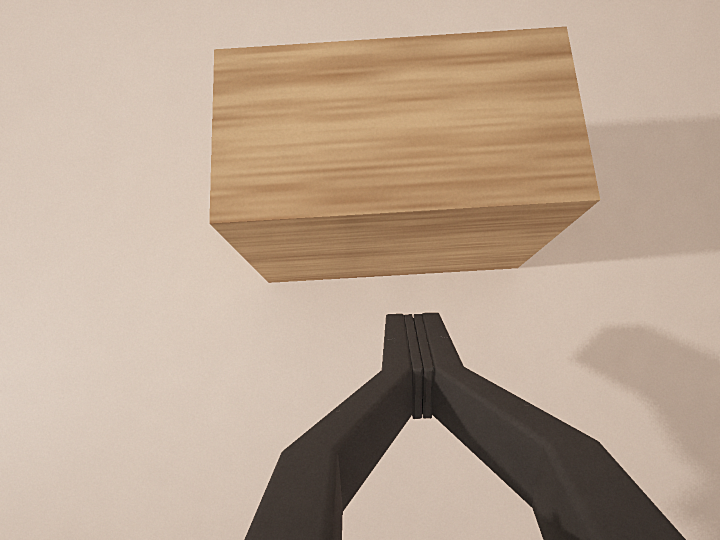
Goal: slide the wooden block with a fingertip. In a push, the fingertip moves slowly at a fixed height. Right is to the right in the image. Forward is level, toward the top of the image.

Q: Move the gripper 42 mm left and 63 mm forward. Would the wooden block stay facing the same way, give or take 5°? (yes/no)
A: no
